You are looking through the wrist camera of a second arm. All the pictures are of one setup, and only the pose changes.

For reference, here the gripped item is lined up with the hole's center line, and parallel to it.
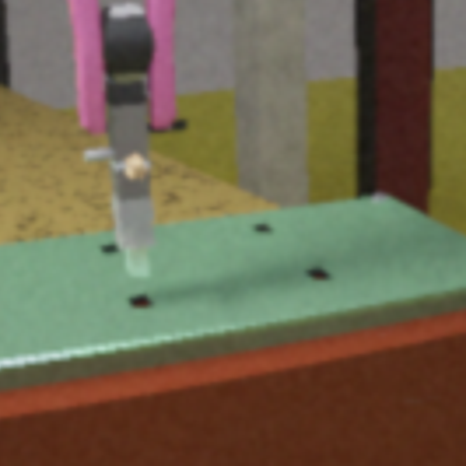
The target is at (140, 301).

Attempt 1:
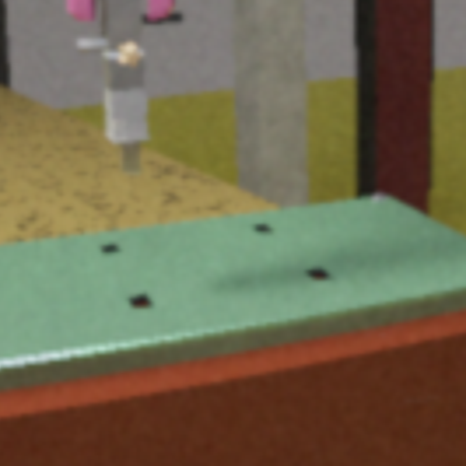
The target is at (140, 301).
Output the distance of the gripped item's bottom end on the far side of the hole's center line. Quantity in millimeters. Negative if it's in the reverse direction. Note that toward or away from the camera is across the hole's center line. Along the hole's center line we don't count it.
0
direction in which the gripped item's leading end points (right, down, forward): [0.01, 0.96, 0.28]

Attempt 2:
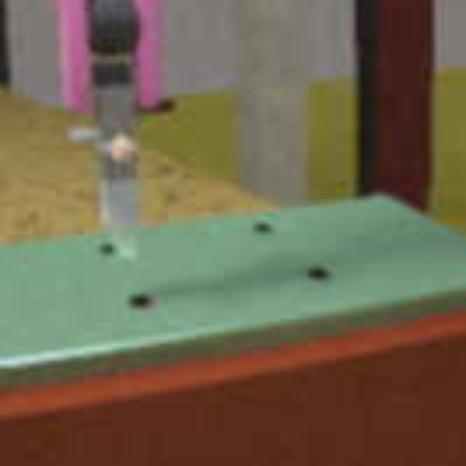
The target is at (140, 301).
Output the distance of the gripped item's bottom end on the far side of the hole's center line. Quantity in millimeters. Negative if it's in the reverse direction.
1
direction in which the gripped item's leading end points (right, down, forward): [0.00, 0.95, 0.31]

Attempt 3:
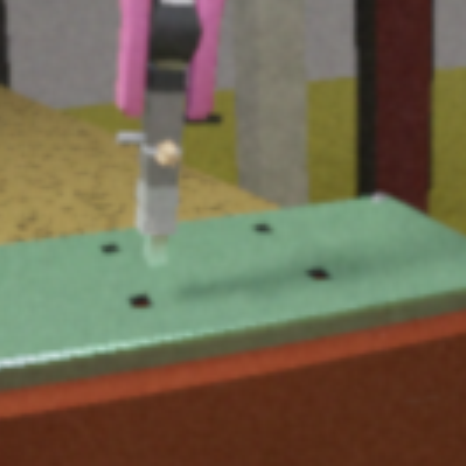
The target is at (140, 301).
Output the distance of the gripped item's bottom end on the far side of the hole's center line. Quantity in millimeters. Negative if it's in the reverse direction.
1
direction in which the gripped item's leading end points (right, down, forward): [-0.10, 0.97, 0.24]

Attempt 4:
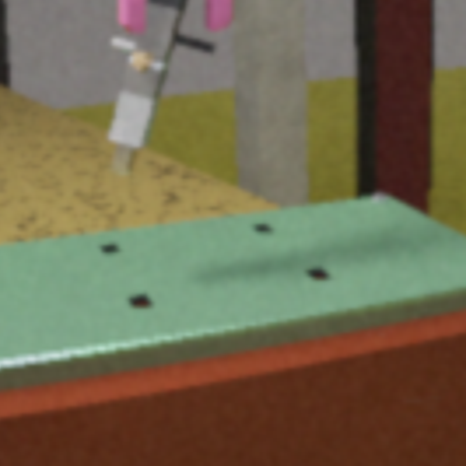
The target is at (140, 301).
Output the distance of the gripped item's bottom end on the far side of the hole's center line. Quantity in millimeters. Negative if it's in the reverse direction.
7
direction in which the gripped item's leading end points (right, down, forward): [-0.29, 0.95, 0.15]

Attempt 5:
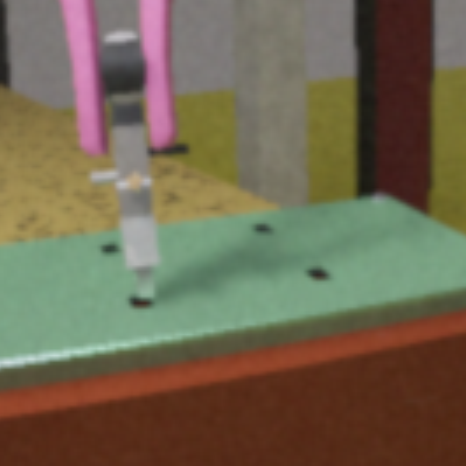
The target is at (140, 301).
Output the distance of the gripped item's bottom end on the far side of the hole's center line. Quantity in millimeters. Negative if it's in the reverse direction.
0
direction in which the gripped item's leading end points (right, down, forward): [0.10, 0.99, 0.03]

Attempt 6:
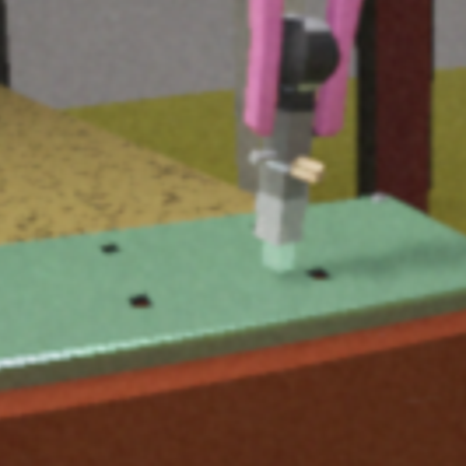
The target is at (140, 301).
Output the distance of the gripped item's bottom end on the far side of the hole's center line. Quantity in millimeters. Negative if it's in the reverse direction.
9
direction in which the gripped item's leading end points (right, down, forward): [-0.10, 0.95, 0.29]

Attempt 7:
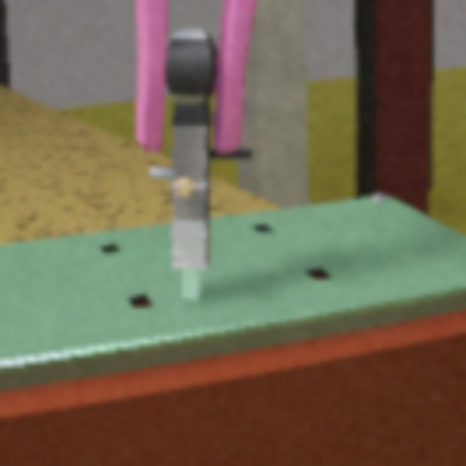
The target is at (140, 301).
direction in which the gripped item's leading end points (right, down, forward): [-0.02, 0.99, 0.14]
